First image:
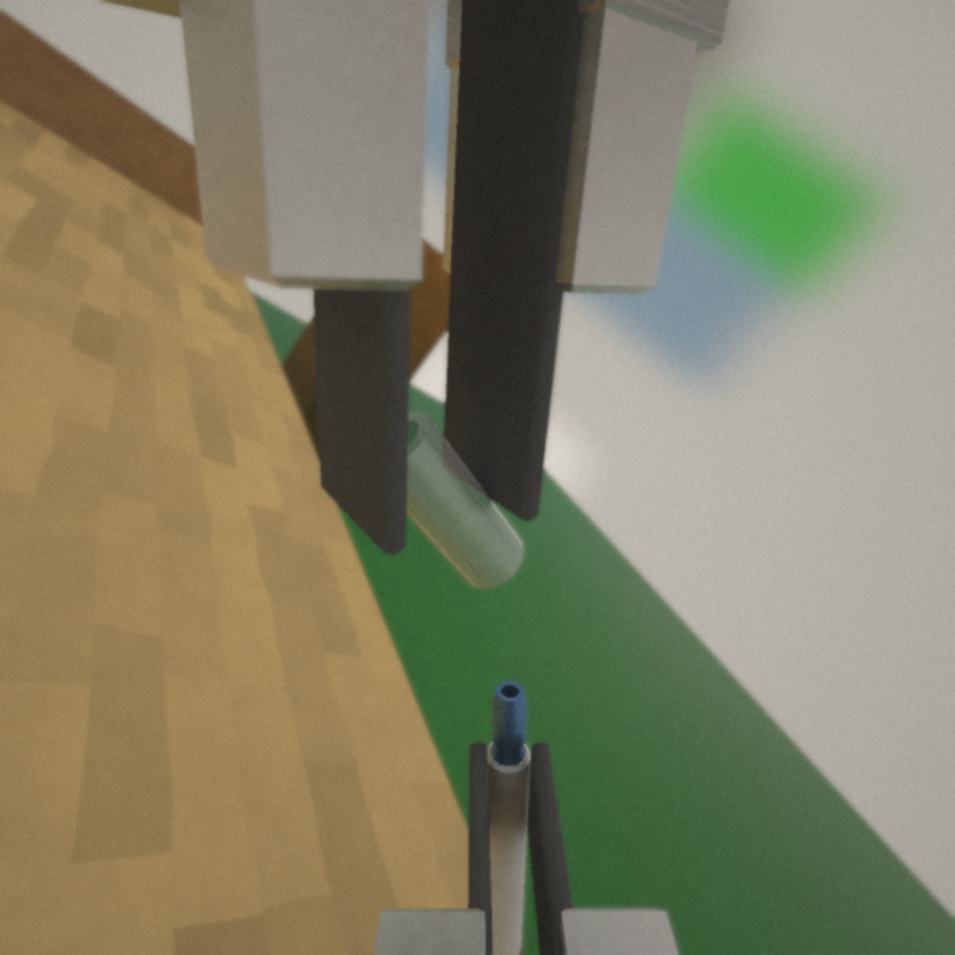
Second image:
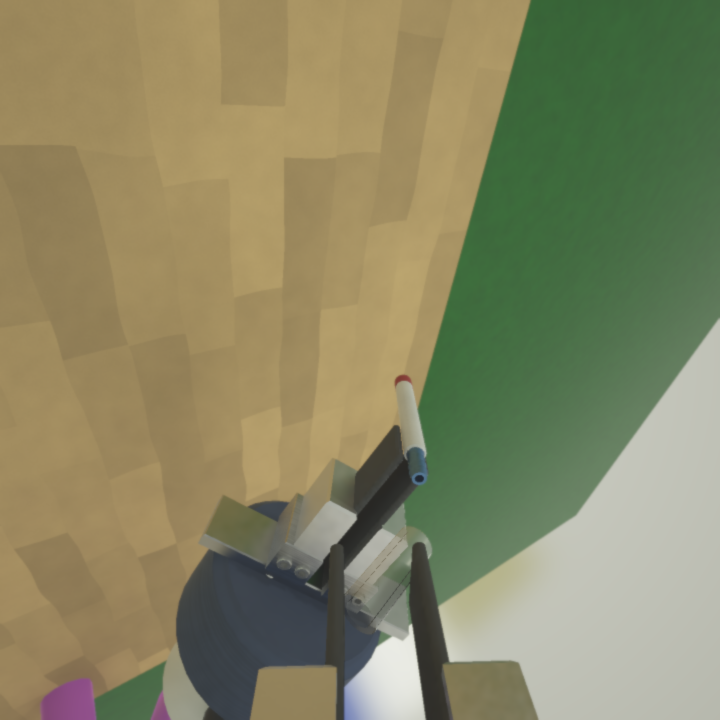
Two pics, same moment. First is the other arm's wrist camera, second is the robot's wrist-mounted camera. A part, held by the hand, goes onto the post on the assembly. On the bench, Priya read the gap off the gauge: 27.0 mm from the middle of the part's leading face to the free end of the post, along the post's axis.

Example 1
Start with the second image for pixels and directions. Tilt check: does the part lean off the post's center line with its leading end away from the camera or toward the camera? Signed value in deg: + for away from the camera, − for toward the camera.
7
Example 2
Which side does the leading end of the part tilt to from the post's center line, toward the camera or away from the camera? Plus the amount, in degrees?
away, 7 degrees
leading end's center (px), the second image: (415, 542)
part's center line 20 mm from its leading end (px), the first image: (424, 474)
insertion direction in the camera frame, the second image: [0.03, -0.37, 0.93]
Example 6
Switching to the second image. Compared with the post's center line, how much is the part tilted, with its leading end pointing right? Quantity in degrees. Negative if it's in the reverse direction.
34
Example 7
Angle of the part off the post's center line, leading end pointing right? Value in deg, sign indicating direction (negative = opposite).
34
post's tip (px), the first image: (509, 691)
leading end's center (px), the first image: (495, 561)
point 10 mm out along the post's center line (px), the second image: (422, 499)
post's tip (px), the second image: (419, 478)
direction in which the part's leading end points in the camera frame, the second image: [0.59, -0.29, 0.75]
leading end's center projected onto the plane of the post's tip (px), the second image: (407, 479)
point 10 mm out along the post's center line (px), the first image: (511, 643)
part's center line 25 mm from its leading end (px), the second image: (362, 608)
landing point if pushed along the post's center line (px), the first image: (492, 701)
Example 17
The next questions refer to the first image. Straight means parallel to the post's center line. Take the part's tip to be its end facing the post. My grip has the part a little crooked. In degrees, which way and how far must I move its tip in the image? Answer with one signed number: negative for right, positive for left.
28°
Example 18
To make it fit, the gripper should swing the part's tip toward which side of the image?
Left
